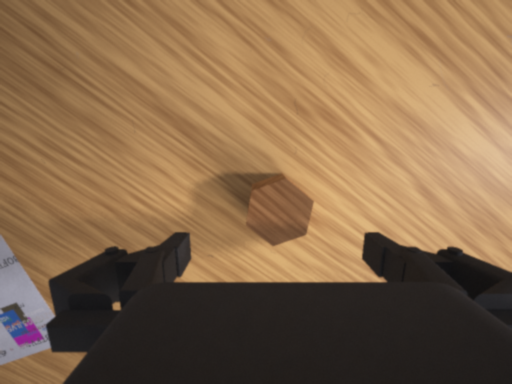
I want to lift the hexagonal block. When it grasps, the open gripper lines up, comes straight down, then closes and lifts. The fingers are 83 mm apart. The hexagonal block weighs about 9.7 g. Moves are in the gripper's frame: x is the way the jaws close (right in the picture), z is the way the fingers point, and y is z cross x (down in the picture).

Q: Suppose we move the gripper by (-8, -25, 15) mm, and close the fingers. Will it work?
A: Yes.

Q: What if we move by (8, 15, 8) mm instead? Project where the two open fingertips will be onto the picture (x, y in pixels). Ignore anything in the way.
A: (211, 264) and (367, 264)

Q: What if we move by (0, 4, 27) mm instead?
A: (203, 231) and (341, 231)

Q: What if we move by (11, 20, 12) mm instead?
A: (218, 268) and (368, 268)

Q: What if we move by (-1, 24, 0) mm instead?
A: (192, 288) and (356, 288)

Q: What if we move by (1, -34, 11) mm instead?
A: (194, 171) and (361, 171)
